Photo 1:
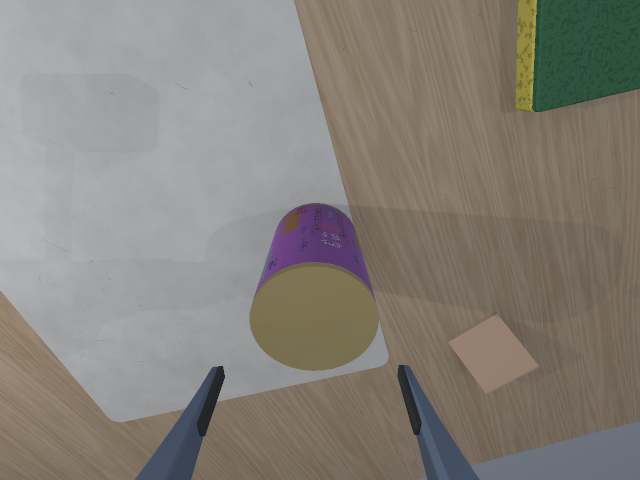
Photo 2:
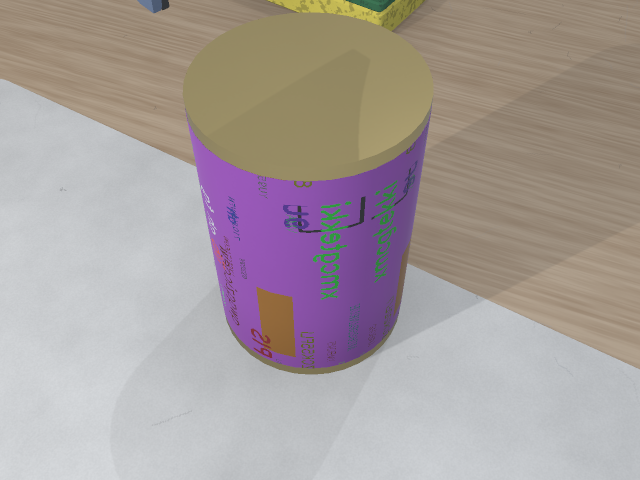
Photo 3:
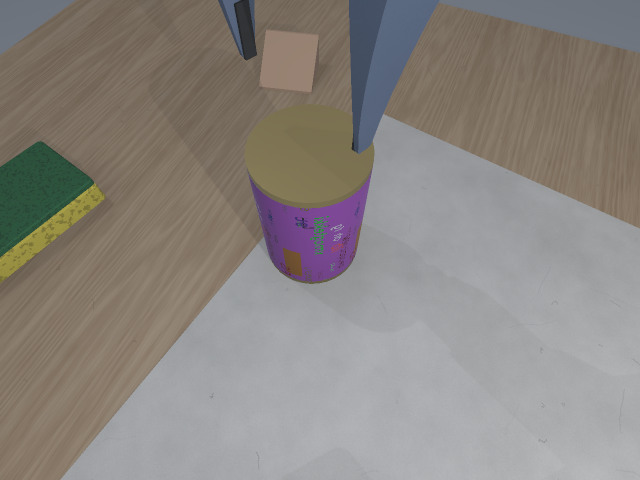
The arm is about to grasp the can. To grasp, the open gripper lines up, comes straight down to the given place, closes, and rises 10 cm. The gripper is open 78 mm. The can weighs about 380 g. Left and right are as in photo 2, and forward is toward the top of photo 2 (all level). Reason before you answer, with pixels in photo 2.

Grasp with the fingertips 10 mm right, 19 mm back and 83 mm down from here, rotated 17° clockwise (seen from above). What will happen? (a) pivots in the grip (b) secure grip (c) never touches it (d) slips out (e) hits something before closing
Open fingertips: (215, 257) and (428, 182)
Their height above the table: 66 mm
Way in: clear.
The fingers overlap it by 44 mm from their tips.
Width at the pads: 68 mm
Once gripped, the pads press on it about 20° from head-on.
Weight: about 380 g
Center of mass: (310, 207), 16 mm horizontally from the middle of where it's gripped
The pads can hold that.
Answer: b
